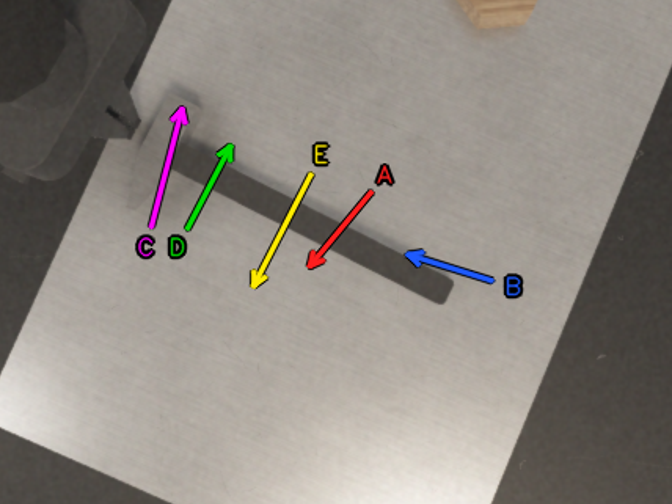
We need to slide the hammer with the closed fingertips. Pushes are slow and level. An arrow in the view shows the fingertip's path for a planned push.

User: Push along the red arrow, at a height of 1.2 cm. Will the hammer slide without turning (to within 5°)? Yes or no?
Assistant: No
